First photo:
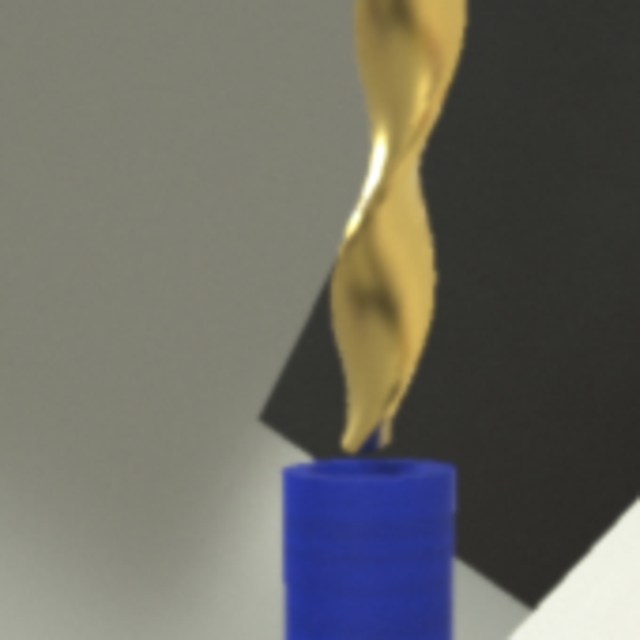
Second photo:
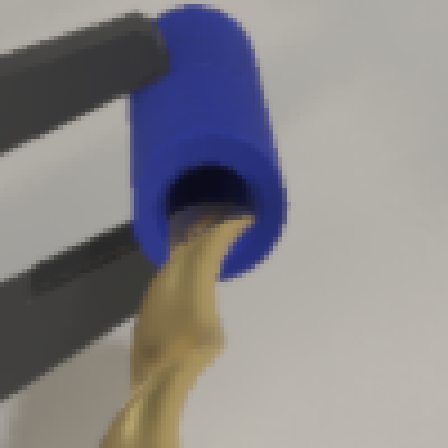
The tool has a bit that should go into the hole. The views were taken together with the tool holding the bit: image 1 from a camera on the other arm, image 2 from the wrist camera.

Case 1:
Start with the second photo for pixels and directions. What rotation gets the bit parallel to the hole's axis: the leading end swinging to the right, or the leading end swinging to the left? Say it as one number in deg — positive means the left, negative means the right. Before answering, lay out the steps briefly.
Leading end at [211, 220]
30 mm back along its center line: [166, 387]
If it were straight, that would be at [226, 335]
The difference has a component of 66.6 px to the left
At about 10.59 px/mm, that's 66.6 / 10.59 = 6.3 mm
Its tail end leans asin(6.3 / 30) = 12° that way, so its leading end points to the right
So: 12

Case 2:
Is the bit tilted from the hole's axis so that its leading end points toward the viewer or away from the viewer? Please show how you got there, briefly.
Leading end at [211, 220]
30 mm back along its center line: [166, 387]
If it were straight, that would be at [226, 335]
The difference has a component of 48.4 px away from the viewer
At about 9.6 px/mm, that's 48.4 / 9.6 = 5.0 mm
Its tail end leans asin(5.0 / 30) = 10° that way, so its leading end points toward the viewer
So: Toward
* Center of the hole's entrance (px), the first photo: [368, 469]
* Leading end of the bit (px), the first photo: [368, 437]
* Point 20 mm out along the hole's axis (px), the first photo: [367, 254]
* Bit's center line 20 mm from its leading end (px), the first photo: [388, 226]
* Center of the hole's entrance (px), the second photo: [209, 210]
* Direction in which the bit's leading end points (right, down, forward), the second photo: [0.22, -0.66, 0.72]
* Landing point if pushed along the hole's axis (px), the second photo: [210, 210]
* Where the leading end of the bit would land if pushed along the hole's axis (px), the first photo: [368, 469]
